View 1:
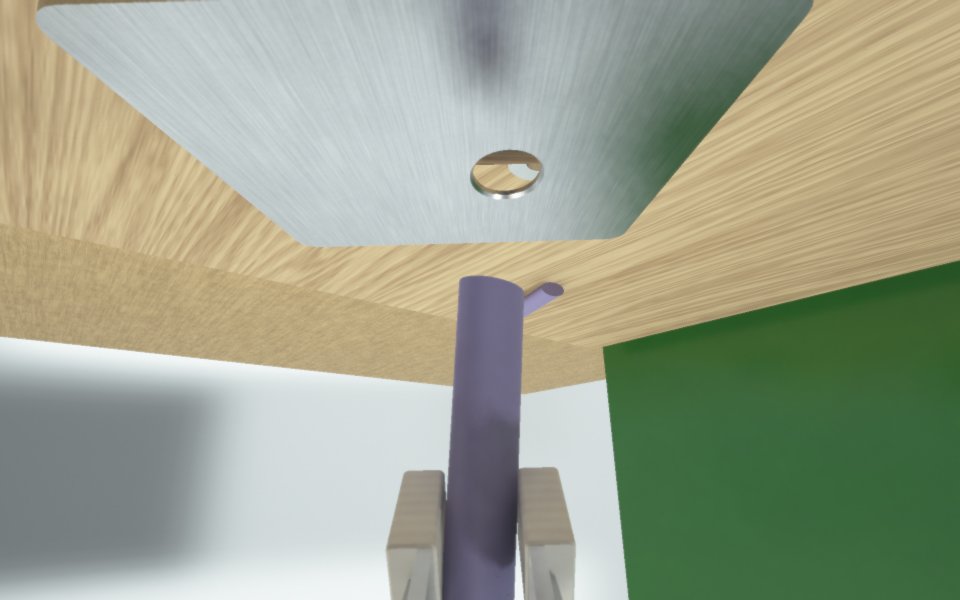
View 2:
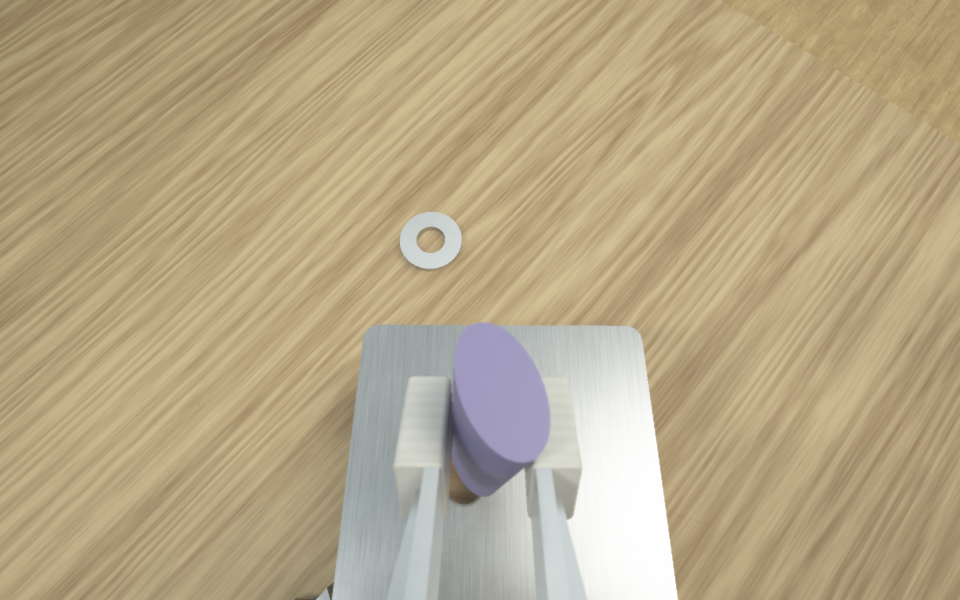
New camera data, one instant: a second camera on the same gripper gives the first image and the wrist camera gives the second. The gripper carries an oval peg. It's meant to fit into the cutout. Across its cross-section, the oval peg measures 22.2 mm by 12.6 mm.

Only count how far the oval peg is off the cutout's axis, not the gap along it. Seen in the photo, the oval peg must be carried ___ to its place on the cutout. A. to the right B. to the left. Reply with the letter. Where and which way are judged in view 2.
B
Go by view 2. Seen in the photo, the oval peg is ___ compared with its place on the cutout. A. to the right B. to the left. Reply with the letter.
A
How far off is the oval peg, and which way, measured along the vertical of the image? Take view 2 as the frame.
1.9 mm toward the bottom
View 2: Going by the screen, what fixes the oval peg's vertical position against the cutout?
Bring it higher
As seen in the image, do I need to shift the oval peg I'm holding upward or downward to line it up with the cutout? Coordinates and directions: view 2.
upward
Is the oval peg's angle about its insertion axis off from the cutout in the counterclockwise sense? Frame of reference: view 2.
Yes.
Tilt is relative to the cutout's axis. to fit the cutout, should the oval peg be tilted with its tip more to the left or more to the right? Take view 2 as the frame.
right
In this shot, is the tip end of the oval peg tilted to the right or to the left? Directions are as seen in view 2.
It's tilted to the left.
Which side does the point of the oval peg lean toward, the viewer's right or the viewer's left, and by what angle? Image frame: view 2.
The viewer's left, 4.1°
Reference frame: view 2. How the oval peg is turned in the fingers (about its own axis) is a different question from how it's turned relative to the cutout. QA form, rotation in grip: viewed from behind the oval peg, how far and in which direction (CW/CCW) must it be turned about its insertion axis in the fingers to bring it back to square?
22.2° CW
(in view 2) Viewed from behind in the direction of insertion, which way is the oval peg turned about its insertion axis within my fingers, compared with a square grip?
Anticlockwise
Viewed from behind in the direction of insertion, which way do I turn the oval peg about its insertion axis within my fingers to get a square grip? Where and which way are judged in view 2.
Clockwise
